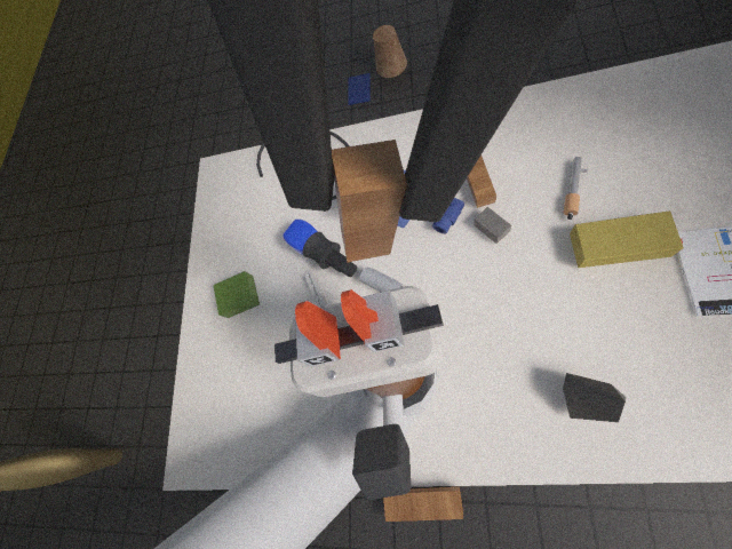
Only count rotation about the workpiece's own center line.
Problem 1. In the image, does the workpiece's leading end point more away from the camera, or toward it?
Away
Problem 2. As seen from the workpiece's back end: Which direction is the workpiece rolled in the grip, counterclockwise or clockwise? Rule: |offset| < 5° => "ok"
Counterclockwise
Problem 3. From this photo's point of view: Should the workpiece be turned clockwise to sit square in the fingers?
Yes
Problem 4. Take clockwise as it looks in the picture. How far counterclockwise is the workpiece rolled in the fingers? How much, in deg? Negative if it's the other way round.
+16
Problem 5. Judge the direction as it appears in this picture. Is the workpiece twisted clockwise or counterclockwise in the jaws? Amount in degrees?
Counterclockwise, 16°
